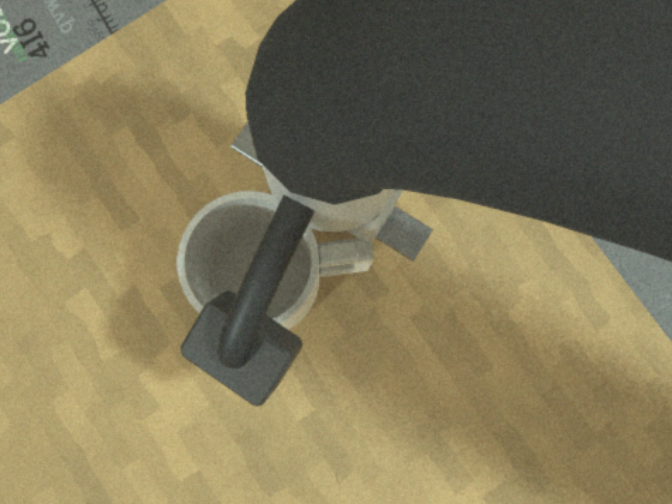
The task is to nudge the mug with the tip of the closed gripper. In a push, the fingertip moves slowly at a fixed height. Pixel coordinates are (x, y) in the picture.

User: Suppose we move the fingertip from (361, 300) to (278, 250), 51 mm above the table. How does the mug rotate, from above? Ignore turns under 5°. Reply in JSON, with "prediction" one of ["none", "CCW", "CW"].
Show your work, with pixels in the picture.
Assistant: In the picture, it goes mostly left.
The center of mass is at (267, 269).
The push's line passes above the center of mass.
Pushing left, above the center of mass, turns it counterclockwise.
Answer: {"prediction": "CCW"}
